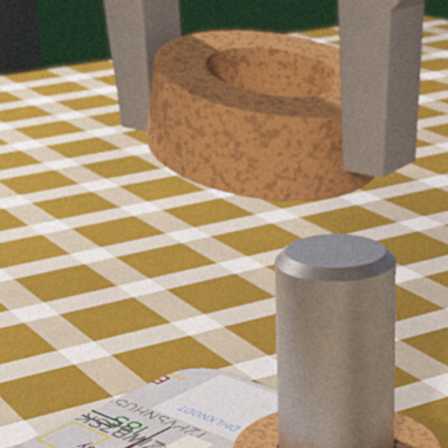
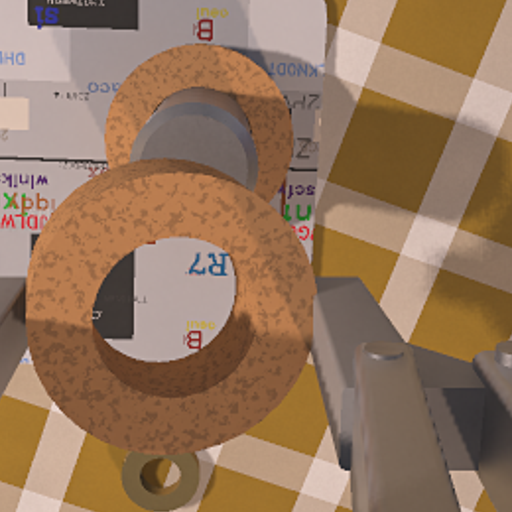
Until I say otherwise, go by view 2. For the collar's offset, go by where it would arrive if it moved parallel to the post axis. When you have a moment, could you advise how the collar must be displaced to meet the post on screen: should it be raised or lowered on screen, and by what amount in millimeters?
Raised, 16 mm
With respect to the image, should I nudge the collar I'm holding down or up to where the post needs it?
up
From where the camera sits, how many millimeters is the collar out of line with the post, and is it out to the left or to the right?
4 mm, to the left
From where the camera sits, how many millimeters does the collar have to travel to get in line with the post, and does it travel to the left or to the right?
4 mm, to the right
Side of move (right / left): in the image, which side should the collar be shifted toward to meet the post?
Right
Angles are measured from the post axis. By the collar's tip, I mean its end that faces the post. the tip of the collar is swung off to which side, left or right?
left
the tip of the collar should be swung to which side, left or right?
right
